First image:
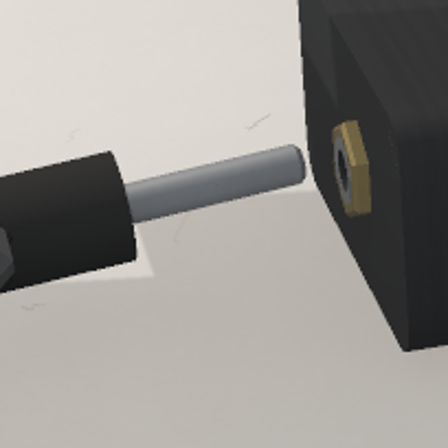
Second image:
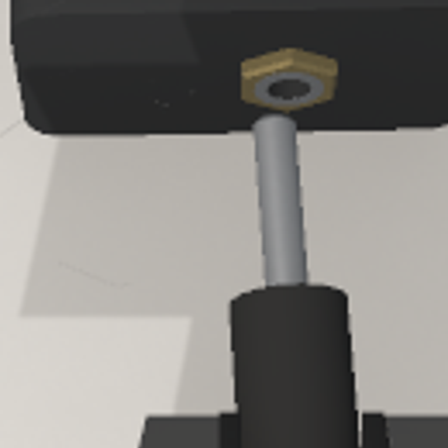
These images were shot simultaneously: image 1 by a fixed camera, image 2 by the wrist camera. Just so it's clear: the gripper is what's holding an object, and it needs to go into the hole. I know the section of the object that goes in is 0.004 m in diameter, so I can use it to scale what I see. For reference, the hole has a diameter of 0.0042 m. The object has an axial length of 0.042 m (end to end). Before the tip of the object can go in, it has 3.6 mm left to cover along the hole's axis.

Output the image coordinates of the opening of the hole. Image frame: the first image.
(343, 170)
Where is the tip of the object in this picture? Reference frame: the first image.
(302, 162)
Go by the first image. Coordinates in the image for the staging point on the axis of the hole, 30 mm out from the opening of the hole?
(36, 217)
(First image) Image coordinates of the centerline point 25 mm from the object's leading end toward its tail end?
(51, 222)
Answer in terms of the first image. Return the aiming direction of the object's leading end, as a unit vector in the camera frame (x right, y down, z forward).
[0.95, -0.21, 0.23]
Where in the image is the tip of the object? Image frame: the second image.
(274, 119)
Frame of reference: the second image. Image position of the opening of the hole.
(288, 89)
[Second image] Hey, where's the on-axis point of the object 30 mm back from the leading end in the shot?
(298, 430)
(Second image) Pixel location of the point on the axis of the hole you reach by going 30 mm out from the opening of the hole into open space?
(302, 387)
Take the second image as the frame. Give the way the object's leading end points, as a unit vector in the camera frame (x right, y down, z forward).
[-0.06, -0.94, 0.33]
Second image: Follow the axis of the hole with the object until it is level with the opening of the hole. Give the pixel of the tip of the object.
(272, 85)
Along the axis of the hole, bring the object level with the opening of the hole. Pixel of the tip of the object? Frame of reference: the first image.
(339, 156)
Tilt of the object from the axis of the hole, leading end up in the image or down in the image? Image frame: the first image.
up
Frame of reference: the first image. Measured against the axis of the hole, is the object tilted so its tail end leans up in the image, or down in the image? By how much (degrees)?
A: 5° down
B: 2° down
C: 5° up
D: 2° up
A
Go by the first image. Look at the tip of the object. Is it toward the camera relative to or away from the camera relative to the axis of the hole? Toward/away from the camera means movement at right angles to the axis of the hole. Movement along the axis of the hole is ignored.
away
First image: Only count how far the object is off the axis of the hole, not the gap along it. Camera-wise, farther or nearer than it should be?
Farther
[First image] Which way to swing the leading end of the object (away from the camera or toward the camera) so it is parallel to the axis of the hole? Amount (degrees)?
0°
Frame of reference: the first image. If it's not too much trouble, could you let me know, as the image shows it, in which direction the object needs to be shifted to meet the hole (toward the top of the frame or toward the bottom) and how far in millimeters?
Toward the bottom of the frame, 1.4 mm
